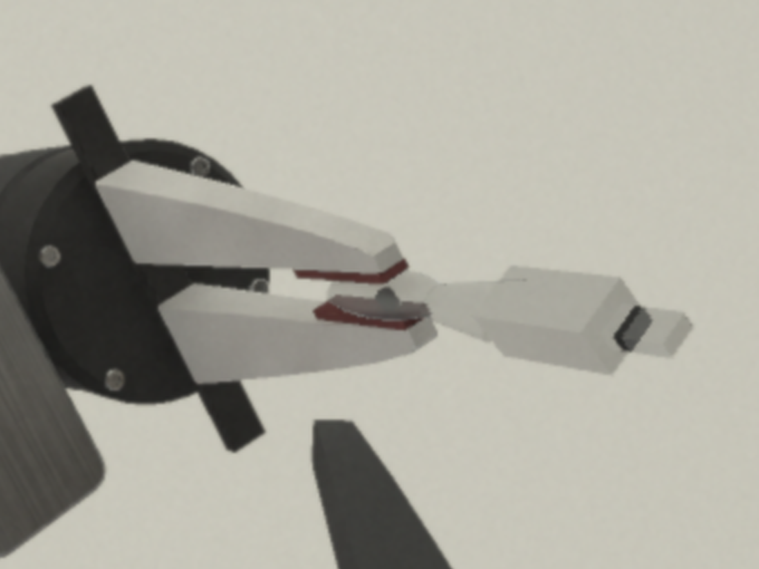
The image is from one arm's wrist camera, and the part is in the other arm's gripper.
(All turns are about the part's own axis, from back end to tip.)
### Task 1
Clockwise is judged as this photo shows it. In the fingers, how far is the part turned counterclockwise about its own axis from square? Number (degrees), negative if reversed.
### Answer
17.6
